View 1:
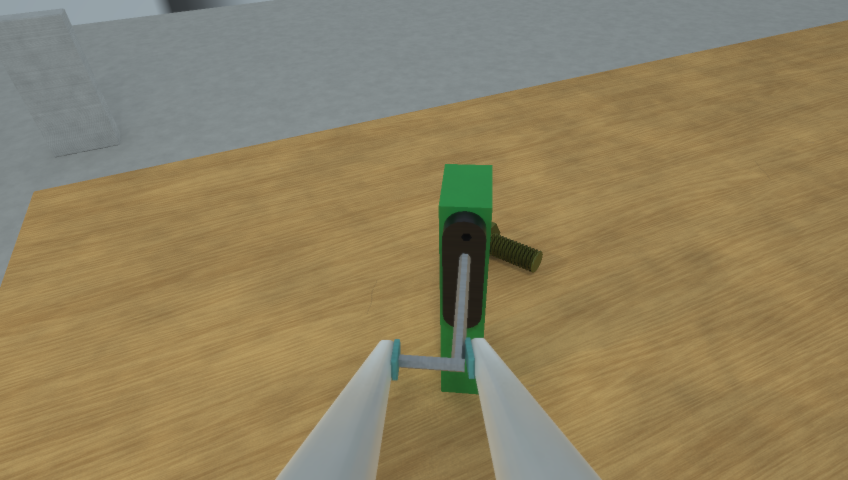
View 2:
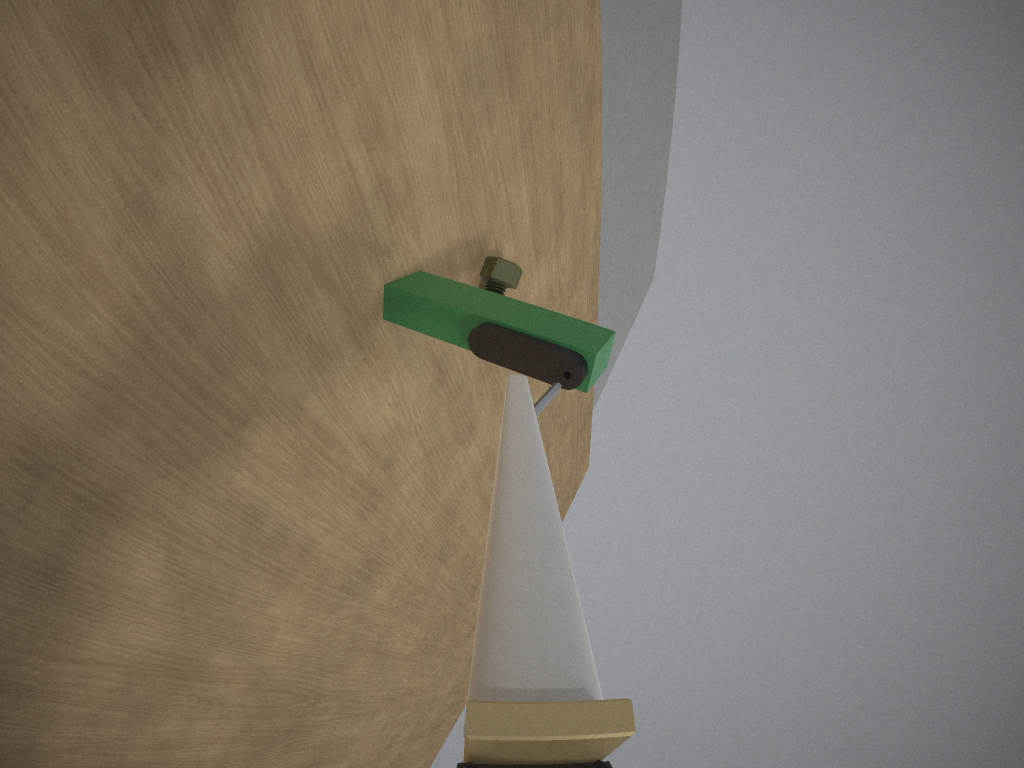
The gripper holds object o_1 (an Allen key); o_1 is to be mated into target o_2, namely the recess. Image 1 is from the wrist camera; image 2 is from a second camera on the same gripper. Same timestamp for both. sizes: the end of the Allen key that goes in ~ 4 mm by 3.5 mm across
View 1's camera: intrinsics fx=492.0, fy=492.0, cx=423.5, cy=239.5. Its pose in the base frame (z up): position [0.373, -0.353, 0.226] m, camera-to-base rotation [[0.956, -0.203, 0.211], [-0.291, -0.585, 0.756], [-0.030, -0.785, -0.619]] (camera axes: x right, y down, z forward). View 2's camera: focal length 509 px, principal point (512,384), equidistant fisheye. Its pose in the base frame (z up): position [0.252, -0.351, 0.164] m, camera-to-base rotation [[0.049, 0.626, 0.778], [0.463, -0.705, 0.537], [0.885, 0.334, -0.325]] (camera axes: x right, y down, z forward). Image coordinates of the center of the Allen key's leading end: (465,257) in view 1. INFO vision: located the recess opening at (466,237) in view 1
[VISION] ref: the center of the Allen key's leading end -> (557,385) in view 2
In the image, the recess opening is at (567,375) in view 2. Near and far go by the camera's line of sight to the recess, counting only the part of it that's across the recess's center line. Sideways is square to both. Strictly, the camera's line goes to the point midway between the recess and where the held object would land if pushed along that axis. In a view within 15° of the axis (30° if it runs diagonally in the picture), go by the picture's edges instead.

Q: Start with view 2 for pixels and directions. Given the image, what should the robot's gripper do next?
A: It's lined up and straight, so push it straight in.
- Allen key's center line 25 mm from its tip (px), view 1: (461,306)
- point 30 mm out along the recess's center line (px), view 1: (462,292)
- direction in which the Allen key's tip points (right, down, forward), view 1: [0.11, -0.61, 0.78]
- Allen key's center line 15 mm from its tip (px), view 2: (544,400)
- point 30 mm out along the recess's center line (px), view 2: (540,404)
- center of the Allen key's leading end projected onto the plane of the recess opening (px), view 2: (567,375)
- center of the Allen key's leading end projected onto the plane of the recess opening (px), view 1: (466,237)

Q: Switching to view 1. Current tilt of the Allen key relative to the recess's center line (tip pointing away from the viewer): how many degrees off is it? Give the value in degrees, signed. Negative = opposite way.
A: 0

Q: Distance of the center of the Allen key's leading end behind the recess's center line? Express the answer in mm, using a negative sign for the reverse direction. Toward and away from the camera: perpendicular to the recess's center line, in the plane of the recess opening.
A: 0.0
